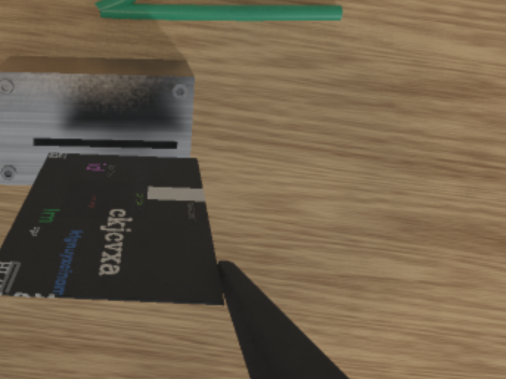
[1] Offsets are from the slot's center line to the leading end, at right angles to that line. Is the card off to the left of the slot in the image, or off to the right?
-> It's off to the right.

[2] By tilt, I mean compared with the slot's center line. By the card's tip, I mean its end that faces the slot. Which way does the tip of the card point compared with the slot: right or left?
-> Right

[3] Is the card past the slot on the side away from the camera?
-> No

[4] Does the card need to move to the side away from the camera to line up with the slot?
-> Yes

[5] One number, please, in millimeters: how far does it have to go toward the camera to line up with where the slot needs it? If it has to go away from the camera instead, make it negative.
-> -1 mm
